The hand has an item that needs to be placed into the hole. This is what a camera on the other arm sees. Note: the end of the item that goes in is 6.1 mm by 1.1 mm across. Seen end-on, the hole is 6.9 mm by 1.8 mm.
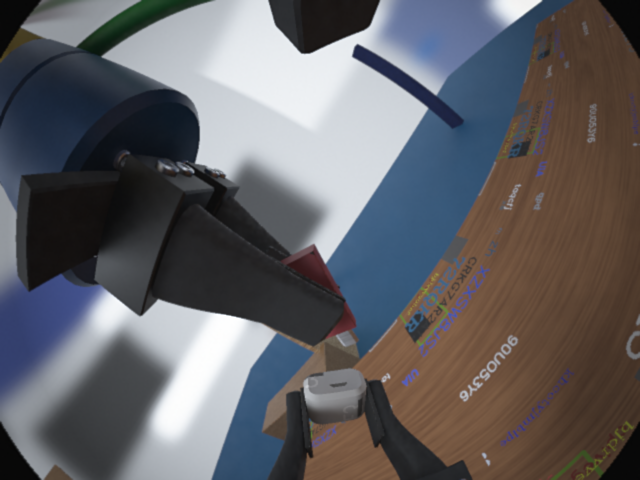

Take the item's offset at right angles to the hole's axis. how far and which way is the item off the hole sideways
4.7 mm right
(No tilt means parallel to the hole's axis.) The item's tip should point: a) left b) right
a
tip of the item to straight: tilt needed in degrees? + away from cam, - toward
-8°
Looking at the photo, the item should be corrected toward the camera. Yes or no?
Yes
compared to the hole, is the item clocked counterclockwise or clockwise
clockwise
